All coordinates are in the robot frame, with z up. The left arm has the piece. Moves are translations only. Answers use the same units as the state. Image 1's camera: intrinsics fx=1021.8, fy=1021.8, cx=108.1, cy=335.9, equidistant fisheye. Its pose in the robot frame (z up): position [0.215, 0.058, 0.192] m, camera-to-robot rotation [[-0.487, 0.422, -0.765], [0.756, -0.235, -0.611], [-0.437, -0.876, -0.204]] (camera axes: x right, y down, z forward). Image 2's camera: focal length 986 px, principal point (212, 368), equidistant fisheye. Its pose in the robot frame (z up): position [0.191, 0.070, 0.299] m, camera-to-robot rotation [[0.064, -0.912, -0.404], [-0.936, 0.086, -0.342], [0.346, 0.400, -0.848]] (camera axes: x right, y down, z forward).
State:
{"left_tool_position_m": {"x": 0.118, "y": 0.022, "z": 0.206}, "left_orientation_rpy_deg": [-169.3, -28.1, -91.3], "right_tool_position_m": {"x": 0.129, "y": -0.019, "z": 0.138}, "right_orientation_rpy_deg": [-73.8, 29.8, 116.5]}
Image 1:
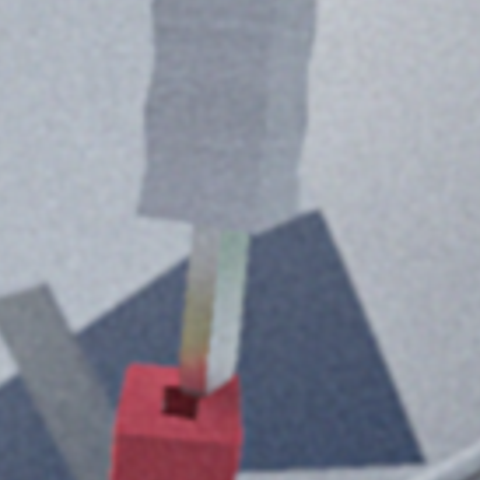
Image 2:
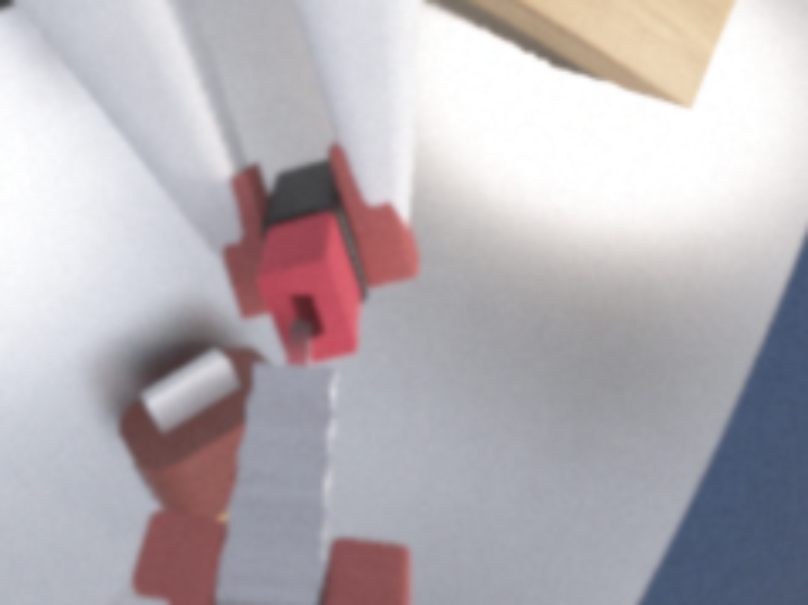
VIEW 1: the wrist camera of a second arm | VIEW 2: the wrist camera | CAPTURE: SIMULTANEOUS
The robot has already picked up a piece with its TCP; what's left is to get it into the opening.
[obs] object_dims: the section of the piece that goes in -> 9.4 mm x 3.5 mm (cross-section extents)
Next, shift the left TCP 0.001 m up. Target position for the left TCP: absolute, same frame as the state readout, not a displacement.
{"x": 0.118, "y": 0.022, "z": 0.207}
